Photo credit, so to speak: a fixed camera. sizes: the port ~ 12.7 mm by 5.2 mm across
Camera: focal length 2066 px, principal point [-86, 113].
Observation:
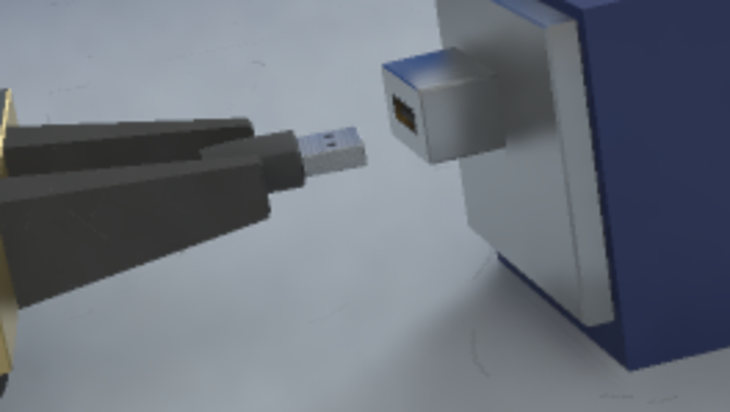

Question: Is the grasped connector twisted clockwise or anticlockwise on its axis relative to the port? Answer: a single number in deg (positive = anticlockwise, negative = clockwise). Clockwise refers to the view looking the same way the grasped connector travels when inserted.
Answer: 0
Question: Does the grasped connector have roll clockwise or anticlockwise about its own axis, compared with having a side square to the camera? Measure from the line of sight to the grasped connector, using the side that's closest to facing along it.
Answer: Clockwise
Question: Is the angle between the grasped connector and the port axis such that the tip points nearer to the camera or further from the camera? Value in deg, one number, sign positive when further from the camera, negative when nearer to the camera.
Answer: -11
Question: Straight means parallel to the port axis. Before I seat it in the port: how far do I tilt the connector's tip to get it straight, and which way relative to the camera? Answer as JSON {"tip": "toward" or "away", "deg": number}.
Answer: {"tip": "away", "deg": 11}
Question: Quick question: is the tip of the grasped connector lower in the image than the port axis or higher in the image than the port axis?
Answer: Lower
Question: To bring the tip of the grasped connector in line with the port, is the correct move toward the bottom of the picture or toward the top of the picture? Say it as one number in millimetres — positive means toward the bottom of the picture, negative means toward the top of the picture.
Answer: -4.0
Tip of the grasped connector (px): [362, 145]
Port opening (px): [404, 114]
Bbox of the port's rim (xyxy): [391, 93, 417, 135]
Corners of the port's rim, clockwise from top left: [391, 93], [413, 109], [417, 135], [395, 118]
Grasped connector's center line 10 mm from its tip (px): [310, 155]
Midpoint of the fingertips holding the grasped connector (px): [261, 166]
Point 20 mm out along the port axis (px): [303, 137]
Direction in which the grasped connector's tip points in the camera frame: [0.97, -0.19, -0.15]
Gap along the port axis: 9.0 mm
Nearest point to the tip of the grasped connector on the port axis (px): [359, 124]
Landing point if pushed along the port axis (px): [406, 134]
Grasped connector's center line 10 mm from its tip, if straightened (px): [311, 157]
